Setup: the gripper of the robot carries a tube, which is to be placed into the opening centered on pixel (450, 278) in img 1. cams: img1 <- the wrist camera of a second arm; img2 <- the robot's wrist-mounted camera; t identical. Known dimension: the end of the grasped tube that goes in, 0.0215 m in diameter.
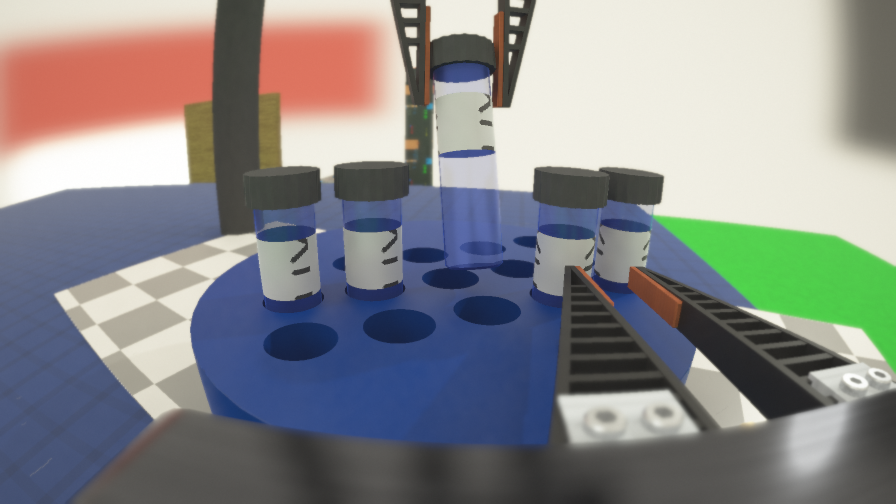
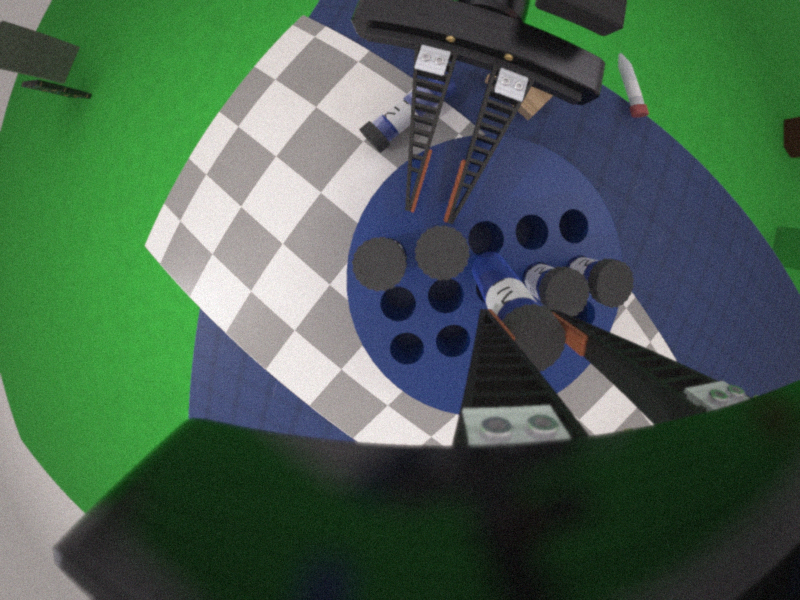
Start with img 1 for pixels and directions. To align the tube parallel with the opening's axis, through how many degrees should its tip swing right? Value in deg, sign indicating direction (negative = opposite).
-5

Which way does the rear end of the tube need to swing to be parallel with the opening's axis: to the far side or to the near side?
near side

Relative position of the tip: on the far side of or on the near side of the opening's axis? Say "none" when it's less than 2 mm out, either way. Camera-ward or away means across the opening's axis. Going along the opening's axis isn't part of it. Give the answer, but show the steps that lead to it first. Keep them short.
Img 1: tip at (474, 266), opening at (450, 278)
Img 2: tip at (488, 268), opening at (493, 287)
Let g be the gap along the axis, d the offset away from img 1's camera, and s the offset to the right in img 1
s ≈ 9.1 mm
In img 1 it looks 4.5 mm out along the axis: 0.93 g + 0.37 d - 0.01 s = 4.5
In img 2 it looks -7.4 mm across the axis (down is positive): 0.92 d + 0.39 s = -7.4
Solving: g = 9.7 mm, d = -11.9 mm
Final answer: near side

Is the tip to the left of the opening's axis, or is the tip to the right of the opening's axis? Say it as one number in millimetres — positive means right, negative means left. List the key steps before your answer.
Tip at (474, 266), opening at (450, 278)
Gap along the axis ≈ 9.7 mm
Pushed straight in, it lands at (473, 290)
Its miss has a component of 23.0 px right
Scale that way ≈ 2.54 px/mm
Offset = 23.0 / 2.54 = 9.1 mm
Final answer: 9.1
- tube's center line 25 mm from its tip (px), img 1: (470, 199)
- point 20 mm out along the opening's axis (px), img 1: (451, 230)
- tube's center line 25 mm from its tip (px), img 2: (498, 284)
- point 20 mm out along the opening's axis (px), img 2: (500, 293)
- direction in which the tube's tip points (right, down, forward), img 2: [0.03, -0.44, 0.90]
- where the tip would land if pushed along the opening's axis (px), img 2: (485, 266)
